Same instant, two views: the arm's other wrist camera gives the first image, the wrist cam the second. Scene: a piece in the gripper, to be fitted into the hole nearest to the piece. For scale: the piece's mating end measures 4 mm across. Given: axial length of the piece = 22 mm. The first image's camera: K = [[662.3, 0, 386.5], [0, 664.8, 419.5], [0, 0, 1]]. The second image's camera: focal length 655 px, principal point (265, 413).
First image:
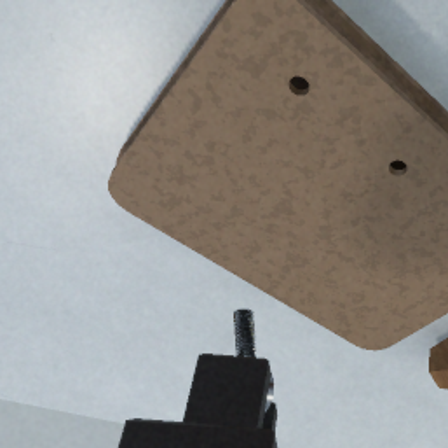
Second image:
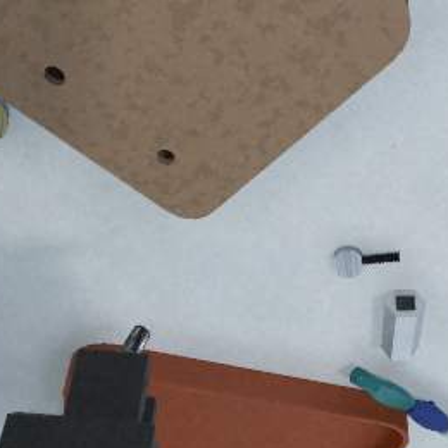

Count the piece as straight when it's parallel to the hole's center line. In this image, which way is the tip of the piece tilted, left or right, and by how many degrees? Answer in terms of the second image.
Right, 14 degrees
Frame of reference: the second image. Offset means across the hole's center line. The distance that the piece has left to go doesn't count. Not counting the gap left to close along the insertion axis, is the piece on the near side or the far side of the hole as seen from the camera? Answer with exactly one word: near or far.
near
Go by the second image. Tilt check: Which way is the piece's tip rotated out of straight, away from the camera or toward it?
The tip is rotated 11° away from the camera.
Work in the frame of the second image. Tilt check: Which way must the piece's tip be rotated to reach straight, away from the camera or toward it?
The tip must be rotated 11° toward the camera.
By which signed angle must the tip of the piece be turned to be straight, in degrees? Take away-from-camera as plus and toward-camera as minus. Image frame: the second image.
-11°
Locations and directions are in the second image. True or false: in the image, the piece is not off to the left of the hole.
True
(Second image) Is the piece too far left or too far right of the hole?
right
